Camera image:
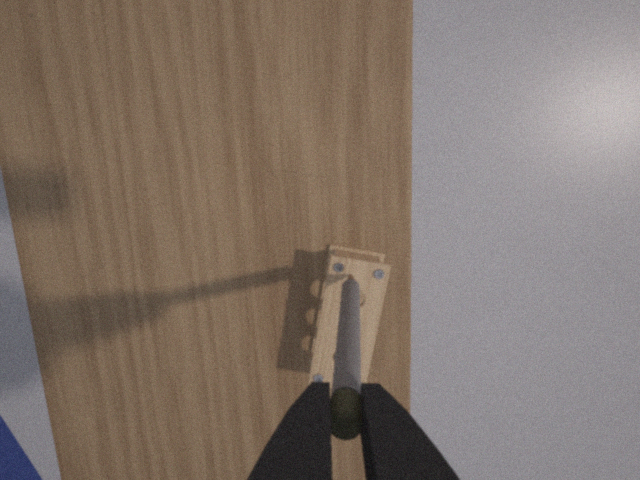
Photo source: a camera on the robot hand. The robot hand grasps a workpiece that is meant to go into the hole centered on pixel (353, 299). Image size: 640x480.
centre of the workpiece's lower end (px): [351, 274]
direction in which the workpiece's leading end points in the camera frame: [0.08, -0.25, 0.97]
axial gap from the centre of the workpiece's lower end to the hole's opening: 0 mm
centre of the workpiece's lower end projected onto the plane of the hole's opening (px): [351, 274]
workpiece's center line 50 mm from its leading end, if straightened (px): [357, 309]
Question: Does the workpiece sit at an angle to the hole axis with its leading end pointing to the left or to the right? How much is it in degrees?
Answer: right, 4°
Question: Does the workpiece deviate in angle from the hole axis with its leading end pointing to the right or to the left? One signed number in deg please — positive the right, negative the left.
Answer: +4
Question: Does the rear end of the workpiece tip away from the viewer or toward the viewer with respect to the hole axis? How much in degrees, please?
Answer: away, 1°
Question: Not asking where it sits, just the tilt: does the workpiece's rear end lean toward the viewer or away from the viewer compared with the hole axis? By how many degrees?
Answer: away, 1°
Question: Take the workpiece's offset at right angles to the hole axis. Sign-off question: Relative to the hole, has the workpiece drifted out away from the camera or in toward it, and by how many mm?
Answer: In toward the camera, 14 mm
